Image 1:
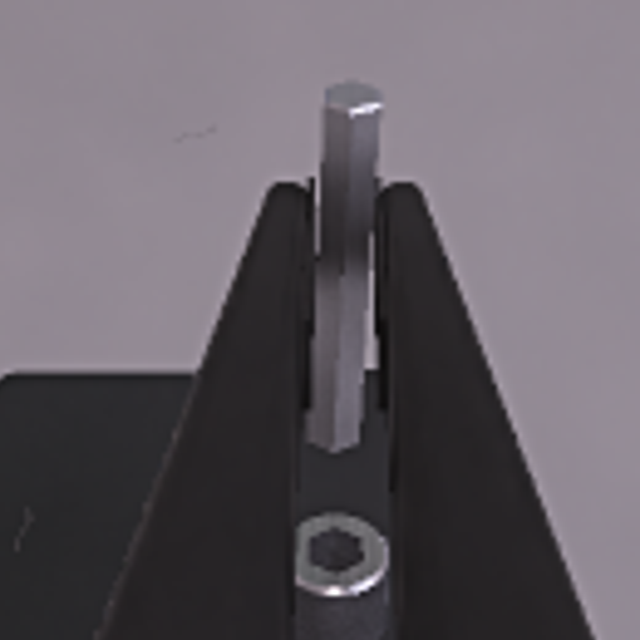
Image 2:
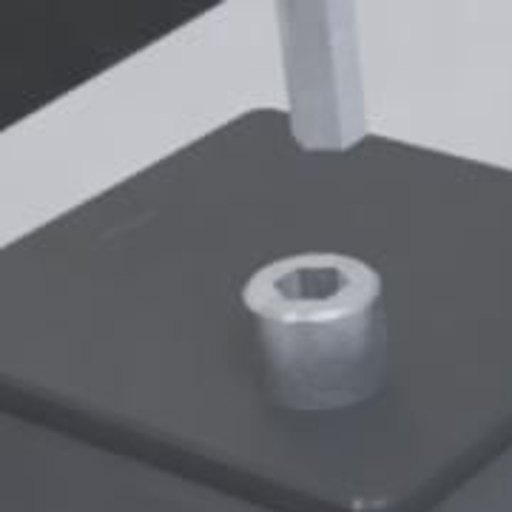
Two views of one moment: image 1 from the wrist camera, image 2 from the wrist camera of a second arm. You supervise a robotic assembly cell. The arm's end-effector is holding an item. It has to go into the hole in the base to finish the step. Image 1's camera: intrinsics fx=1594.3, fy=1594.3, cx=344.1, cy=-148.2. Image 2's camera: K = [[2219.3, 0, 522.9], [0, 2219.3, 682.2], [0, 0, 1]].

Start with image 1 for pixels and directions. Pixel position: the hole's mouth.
[335, 550]

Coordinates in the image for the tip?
[333, 434]

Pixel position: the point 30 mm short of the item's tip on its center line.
[350, 133]

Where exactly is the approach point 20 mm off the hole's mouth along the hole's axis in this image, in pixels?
[340, 353]

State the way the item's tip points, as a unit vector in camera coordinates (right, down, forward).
[-0.05, 0.93, 0.37]

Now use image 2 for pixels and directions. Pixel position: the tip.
[330, 138]

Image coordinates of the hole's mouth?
[311, 283]

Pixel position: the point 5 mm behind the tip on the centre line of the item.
[322, 68]

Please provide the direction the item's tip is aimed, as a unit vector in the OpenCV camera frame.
[0.05, 0.76, 0.65]

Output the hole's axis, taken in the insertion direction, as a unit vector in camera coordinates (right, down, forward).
[0.04, 0.79, 0.61]

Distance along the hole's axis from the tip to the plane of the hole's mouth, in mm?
9 mm

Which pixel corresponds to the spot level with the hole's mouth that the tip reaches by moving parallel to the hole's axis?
[343, 260]

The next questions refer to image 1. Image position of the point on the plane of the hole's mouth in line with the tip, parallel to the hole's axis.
[331, 518]

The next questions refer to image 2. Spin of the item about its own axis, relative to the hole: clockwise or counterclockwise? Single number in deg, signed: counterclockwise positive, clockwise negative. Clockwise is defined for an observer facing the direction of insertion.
-3

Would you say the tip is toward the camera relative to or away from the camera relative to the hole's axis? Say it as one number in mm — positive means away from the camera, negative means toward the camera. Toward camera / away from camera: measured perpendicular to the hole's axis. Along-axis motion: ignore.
3

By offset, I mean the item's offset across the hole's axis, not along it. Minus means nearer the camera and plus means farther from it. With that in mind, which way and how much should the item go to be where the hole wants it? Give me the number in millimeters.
-3 mm

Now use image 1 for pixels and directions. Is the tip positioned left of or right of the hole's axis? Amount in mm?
0 mm

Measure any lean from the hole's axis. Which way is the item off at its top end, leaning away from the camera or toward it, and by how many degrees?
Toward the camera, 3°
